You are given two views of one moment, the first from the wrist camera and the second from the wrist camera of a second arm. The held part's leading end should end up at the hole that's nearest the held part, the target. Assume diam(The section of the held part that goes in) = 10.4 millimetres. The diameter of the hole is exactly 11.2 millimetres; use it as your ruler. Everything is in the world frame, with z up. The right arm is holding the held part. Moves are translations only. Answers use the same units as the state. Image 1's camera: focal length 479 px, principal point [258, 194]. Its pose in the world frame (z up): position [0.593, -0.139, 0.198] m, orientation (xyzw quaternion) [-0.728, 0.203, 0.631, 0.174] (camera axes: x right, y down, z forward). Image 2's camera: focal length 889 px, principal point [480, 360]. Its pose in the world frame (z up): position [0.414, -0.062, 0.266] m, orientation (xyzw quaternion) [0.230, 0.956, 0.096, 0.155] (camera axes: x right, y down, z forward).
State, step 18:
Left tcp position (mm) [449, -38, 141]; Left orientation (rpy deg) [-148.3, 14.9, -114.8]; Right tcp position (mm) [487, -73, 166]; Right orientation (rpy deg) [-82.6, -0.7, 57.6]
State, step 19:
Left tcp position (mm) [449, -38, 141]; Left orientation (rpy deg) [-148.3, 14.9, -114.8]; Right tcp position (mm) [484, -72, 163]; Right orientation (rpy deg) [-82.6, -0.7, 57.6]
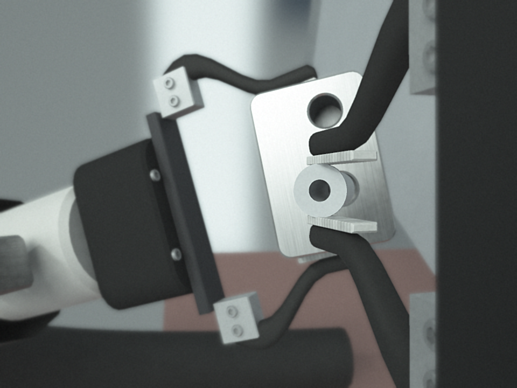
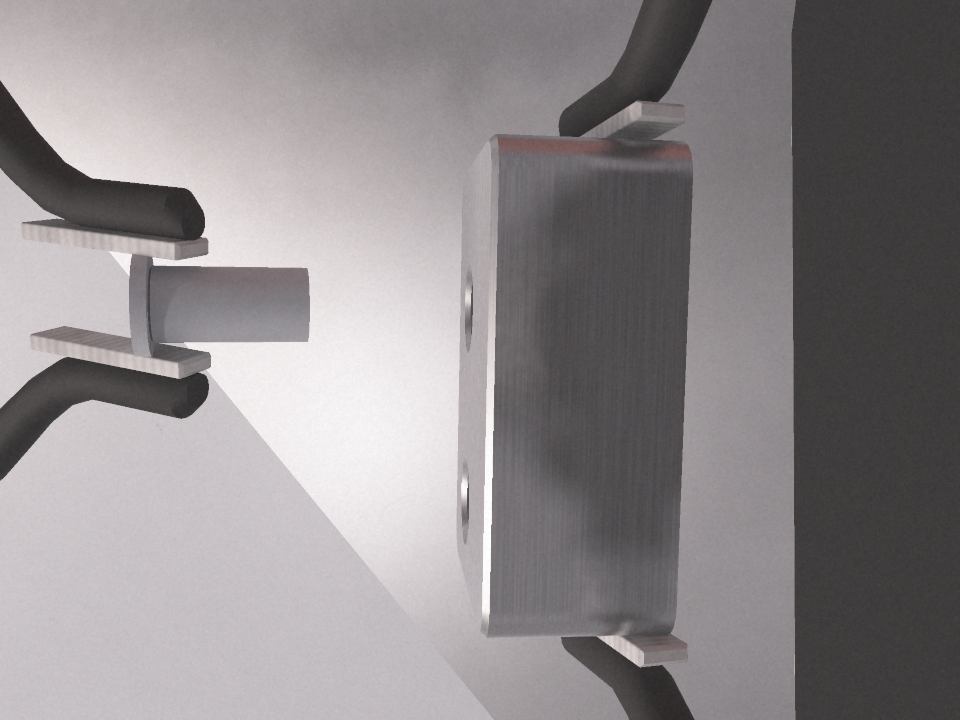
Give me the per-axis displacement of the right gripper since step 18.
[-3, 1, -3]
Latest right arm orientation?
[-82.6, -0.7, 57.6]
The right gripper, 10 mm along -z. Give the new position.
[484, -72, 153]
